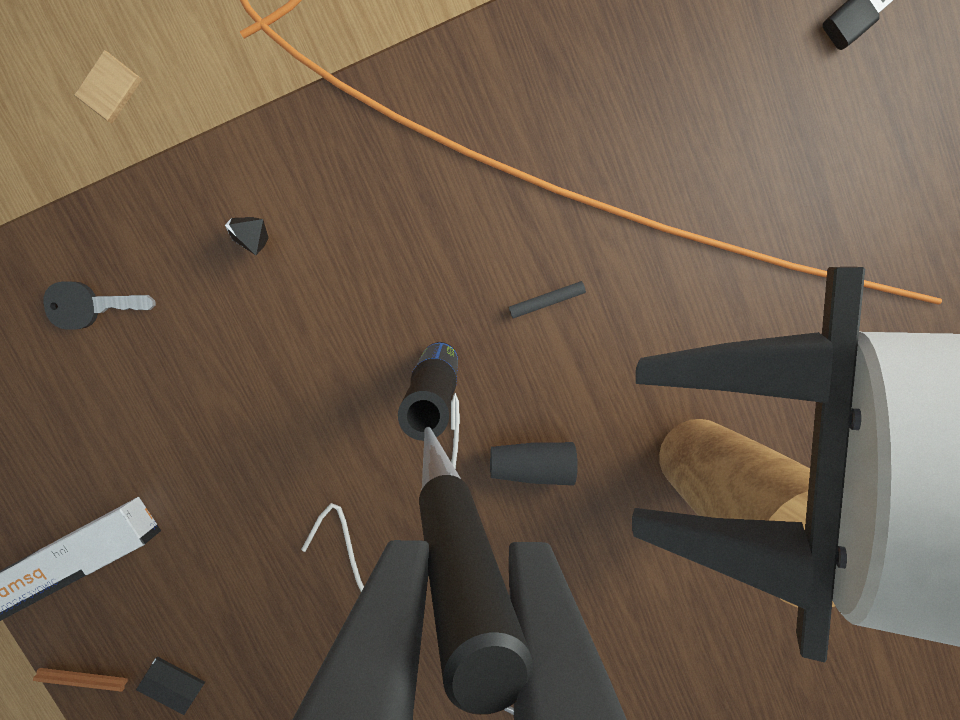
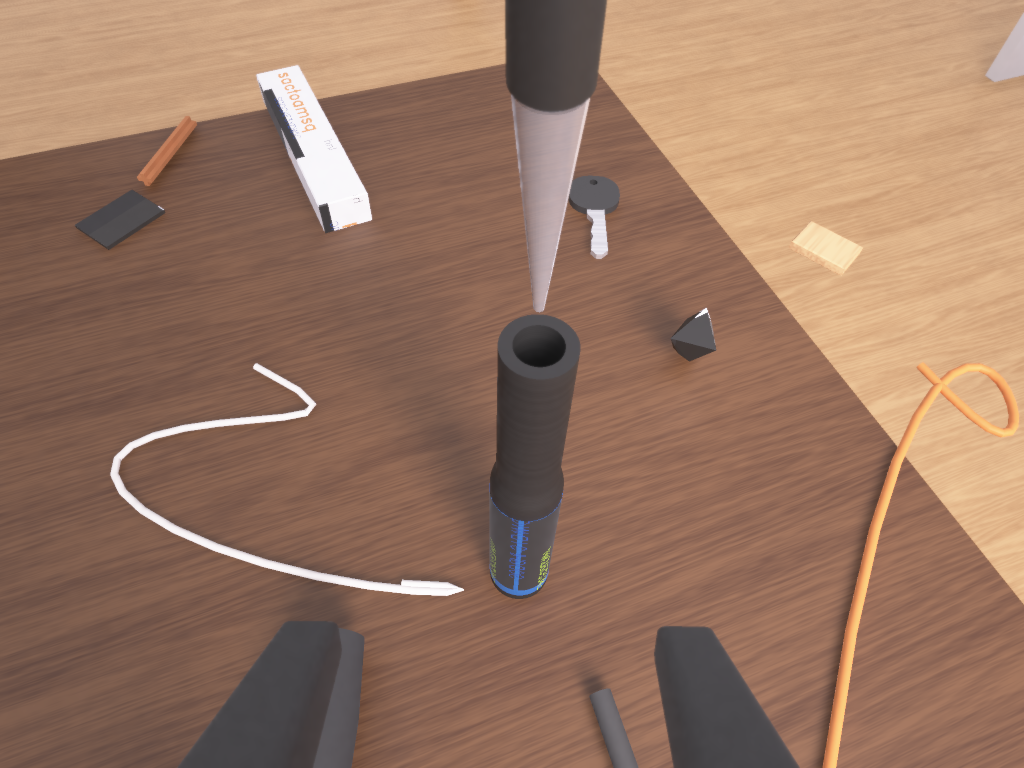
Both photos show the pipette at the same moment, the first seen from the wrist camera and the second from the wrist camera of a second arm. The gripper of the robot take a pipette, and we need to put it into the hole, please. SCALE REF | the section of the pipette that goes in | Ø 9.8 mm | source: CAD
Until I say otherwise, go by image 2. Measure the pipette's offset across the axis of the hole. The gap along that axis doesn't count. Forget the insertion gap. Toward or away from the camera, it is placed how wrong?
Too much toward the camera

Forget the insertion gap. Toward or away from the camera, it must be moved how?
Away from the camera

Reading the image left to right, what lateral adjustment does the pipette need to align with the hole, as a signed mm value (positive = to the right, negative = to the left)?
+0.7 mm

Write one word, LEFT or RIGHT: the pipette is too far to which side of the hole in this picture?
LEFT

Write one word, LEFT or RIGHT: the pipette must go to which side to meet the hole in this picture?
RIGHT

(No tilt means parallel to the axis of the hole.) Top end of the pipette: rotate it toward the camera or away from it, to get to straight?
Away

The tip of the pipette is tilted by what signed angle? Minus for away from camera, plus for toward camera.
-8°

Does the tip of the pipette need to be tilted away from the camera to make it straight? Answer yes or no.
no
